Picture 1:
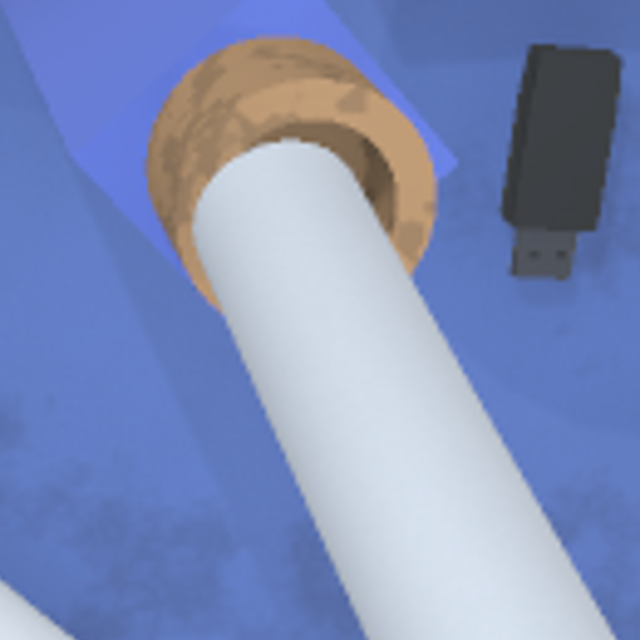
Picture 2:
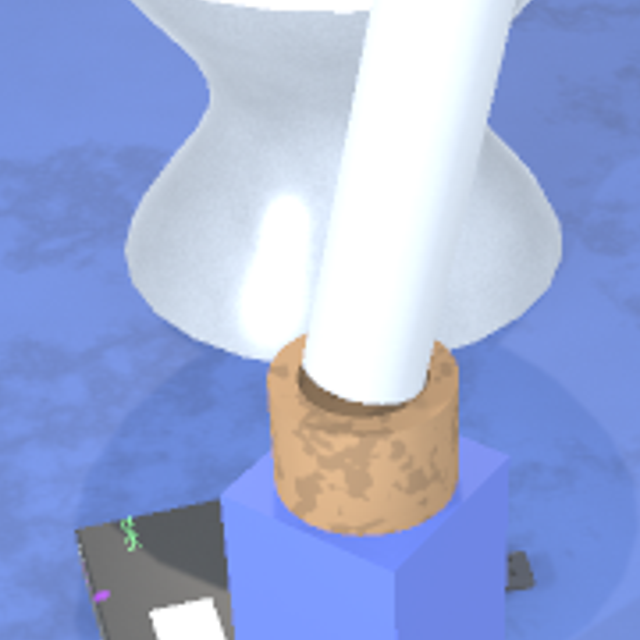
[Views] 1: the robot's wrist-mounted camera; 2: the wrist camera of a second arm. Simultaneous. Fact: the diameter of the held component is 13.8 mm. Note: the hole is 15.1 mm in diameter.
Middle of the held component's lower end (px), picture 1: [277, 217]
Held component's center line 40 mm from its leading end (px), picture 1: [432, 528]
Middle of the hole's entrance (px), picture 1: [307, 210]
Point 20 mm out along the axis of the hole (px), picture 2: [358, 226]
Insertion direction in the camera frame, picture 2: [-0.02, 0.75, 0.66]
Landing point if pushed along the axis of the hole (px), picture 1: [268, 204]
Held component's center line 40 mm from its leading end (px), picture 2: [437, 31]
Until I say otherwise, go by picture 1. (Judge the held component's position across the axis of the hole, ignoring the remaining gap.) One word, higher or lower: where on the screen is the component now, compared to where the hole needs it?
higher
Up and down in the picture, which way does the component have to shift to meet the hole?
Down
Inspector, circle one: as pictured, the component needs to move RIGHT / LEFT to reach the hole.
Right
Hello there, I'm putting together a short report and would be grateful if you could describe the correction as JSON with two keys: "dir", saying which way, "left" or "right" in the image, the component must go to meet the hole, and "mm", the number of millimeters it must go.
{"dir": "right", "mm": 3.2}
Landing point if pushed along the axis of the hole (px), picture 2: [365, 394]
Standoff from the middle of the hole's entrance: 3.4 mm
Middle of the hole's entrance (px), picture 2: [363, 376]
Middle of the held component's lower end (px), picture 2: [364, 369]
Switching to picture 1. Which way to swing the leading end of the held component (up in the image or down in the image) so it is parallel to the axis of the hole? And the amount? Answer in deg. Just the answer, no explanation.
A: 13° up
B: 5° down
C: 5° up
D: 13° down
D
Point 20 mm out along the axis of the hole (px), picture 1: [370, 292]
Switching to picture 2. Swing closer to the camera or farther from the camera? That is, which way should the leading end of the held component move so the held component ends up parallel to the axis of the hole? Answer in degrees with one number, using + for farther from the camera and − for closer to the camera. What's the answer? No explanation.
6
